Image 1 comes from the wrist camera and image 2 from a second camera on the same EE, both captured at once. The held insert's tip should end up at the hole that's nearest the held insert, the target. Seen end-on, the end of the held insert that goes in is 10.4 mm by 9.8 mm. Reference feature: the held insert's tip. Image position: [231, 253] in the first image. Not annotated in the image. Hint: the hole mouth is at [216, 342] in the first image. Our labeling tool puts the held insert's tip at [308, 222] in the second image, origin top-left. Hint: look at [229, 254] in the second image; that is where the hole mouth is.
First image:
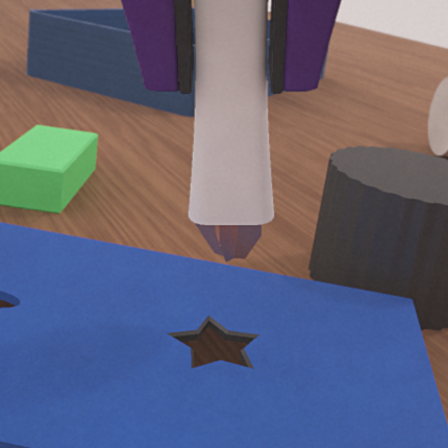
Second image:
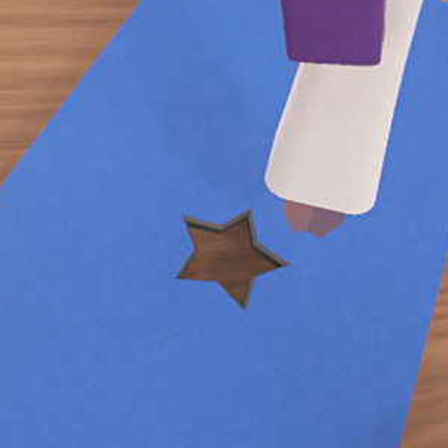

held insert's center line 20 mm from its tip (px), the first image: [231, 134]
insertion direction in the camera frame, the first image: [-0.14, 0.95, 0.28]
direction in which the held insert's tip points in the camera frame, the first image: [0.00, 0.91, 0.42]
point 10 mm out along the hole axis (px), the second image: [251, 208]
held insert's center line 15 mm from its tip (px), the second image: [336, 120]
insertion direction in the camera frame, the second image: [-0.33, 0.64, 0.70]
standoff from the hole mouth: 11.8 mm
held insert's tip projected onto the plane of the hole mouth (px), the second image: [279, 275]
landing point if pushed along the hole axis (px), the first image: [221, 320]

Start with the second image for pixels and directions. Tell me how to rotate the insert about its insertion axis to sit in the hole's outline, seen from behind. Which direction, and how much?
Clockwise, 8 degrees

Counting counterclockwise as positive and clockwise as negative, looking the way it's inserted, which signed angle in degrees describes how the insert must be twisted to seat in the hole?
-8°

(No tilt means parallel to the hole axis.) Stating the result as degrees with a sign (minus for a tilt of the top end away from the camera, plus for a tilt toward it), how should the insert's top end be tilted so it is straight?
+6°

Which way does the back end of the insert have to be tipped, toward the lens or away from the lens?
Toward the lens

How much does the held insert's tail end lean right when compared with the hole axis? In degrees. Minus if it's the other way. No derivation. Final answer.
-9

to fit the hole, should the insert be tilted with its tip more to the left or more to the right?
left

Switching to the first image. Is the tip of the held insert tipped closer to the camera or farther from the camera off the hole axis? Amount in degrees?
9 deg farther

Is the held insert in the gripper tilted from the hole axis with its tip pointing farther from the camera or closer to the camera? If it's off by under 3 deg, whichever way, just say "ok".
farther
